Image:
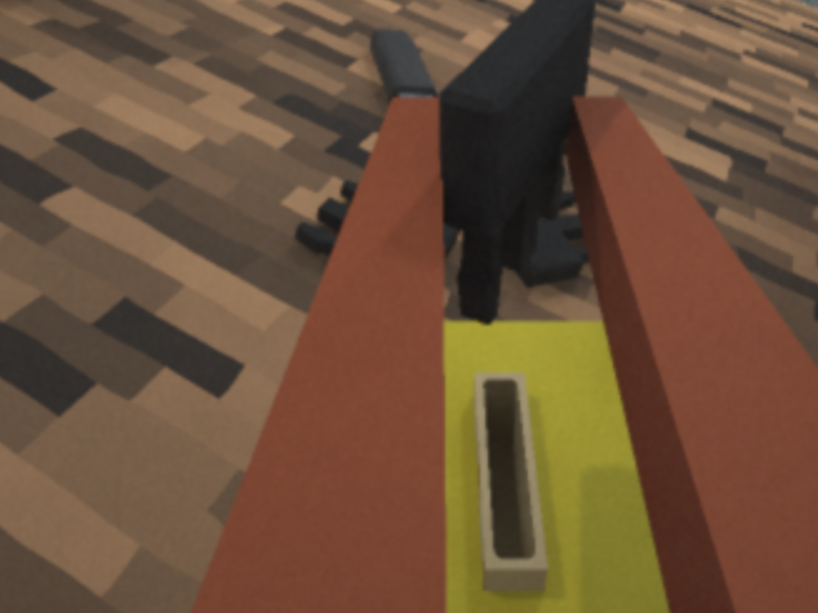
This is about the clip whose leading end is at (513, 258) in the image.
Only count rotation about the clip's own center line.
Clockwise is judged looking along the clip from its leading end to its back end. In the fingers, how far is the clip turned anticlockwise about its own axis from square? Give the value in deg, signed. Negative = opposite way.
+28
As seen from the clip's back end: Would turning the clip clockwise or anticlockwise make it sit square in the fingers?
Anticlockwise
